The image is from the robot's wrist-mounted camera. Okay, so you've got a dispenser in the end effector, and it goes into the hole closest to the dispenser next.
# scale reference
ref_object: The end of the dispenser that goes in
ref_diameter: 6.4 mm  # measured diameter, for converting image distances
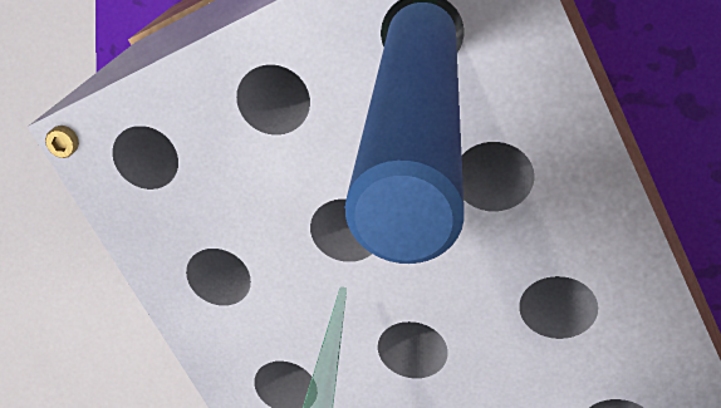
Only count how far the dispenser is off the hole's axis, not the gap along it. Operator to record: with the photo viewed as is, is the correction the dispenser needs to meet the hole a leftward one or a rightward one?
Leftward
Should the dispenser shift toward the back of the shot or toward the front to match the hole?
Toward the front
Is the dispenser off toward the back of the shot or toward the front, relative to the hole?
Toward the back
